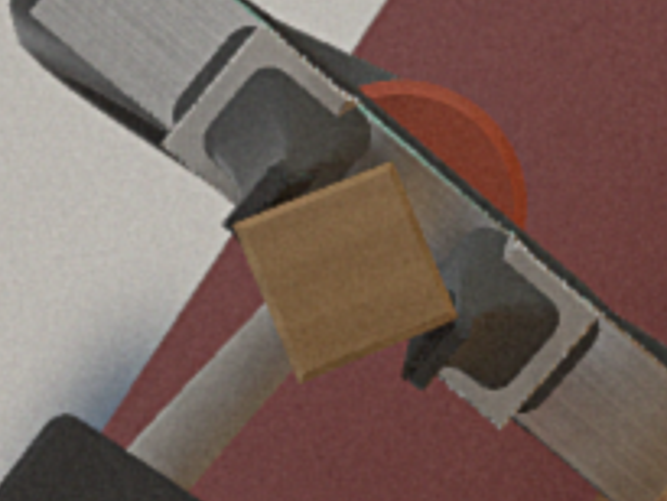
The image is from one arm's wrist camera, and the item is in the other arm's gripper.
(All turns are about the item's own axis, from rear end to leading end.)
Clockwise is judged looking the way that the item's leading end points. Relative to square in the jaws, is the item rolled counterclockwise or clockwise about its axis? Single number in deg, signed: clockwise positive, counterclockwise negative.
-27
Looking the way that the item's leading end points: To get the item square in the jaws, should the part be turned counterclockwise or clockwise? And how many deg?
Clockwise, 27 degrees
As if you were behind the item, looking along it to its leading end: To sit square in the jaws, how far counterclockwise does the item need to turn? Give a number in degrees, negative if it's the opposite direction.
-27
